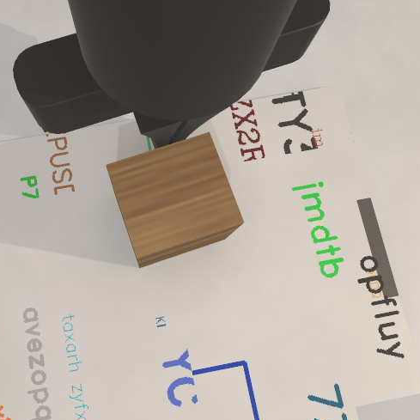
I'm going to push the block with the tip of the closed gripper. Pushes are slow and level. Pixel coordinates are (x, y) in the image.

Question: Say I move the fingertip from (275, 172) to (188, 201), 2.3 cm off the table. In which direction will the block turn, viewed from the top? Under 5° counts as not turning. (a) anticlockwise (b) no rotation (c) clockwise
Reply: b
